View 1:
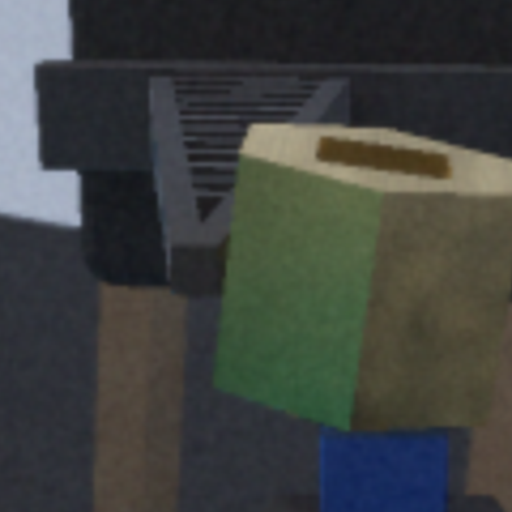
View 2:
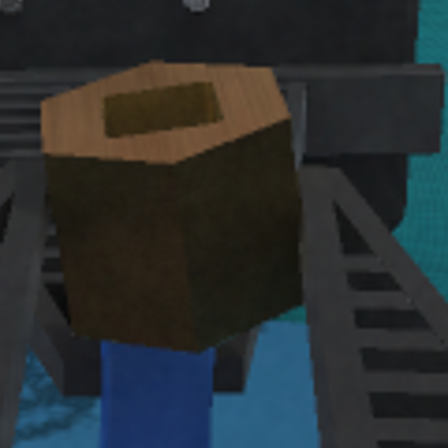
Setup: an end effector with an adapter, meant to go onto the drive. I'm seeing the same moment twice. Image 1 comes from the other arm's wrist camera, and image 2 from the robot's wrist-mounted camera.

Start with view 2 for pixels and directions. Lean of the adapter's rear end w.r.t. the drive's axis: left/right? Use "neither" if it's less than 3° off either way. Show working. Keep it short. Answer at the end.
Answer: Leading end at x=185, y=289
20 mm back along its center line: x=164, y=135
If it were straight, that would be at x=190, y=135
The difference has a component of 26.0 px left
At about 8.85 px/mm, that's 26.0 / 8.85 = 2.9 mm
Its rear end leans asin(2.9 / 20) = 8° that way, so its leading end points right
Answer: Left
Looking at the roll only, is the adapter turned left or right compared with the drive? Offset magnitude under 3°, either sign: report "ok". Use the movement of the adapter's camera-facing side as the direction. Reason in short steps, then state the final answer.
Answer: Across its leading end, its midline runs from x=71, y=306 to x=298, y=273
Matched to the drive, that would run from x=71, y=307 to x=298, y=272
So it's rolled about 1° left
Answer: ok
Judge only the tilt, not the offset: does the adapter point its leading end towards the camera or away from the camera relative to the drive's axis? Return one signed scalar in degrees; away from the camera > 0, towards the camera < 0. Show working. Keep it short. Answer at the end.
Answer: If it were straight, the adapter would be seen about 60° from end-on
It's seen about 62° from end-on
Its rear end leans 62 - 60 = 2° away from the camera, so its leading end points towards the camera
Answer: -2
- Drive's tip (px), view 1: x=383, y=418
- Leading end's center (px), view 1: x=351, y=383
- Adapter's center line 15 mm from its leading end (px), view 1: x=372, y=240
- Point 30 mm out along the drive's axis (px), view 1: x=383, y=119
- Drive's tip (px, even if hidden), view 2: x=156, y=308
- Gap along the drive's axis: 3.3 mm
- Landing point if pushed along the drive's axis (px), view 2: x=184, y=313
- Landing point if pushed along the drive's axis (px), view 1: x=352, y=415
